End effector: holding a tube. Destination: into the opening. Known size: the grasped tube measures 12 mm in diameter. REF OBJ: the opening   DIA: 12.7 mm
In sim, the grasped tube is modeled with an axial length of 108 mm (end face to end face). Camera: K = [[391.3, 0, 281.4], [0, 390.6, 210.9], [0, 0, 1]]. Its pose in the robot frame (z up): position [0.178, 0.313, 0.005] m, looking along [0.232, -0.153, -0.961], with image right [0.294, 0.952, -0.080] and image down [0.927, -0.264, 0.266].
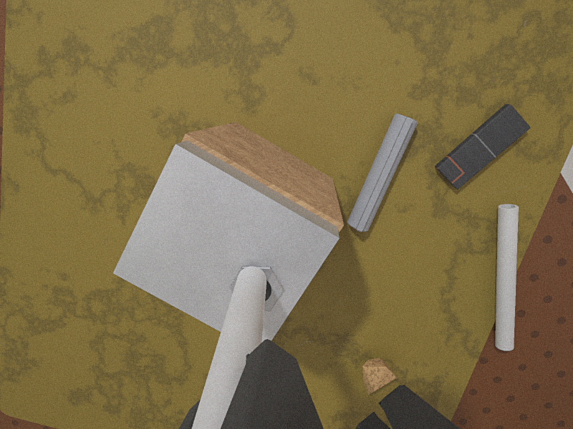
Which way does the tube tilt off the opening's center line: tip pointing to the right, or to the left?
Left
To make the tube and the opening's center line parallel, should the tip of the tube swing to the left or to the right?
Right
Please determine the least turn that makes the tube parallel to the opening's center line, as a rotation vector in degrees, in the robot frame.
[7, 4, 0]
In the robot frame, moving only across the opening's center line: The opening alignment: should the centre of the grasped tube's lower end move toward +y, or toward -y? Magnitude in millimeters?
+y, 0.2 mm
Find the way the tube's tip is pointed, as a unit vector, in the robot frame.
[0.07, -0.12, -0.99]
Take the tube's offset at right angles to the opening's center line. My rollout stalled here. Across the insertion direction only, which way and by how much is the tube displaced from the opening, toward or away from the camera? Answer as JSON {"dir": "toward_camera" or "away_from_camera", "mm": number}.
{"dir": "toward_camera", "mm": 3.9}
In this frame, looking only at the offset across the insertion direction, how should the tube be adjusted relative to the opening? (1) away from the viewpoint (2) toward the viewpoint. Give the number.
1
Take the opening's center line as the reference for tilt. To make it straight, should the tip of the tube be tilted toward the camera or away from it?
The tip should be tilted 7° toward the camera.
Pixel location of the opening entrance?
(256, 289)
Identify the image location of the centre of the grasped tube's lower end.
(251, 280)
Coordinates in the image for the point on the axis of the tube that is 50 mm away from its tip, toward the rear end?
(240, 339)
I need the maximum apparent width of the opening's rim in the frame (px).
30 px
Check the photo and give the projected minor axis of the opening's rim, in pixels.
27 px
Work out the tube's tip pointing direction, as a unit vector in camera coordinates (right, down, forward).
[-0.01, -0.16, 0.99]
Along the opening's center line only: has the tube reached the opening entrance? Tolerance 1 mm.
Yes
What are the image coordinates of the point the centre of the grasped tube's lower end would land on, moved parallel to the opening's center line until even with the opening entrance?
(252, 279)
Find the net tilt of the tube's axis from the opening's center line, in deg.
8°
